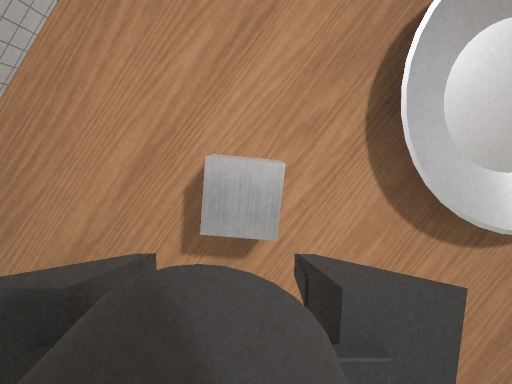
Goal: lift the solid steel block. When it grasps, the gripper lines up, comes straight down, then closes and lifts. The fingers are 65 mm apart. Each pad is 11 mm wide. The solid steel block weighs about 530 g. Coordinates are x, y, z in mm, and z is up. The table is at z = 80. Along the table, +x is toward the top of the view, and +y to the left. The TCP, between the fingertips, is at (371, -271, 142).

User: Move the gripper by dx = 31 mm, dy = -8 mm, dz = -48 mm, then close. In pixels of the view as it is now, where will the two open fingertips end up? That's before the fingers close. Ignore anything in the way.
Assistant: (190, 185) and (296, 185)

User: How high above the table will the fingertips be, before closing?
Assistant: 14 mm

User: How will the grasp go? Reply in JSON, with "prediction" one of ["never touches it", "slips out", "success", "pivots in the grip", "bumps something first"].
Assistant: {"prediction": "success"}
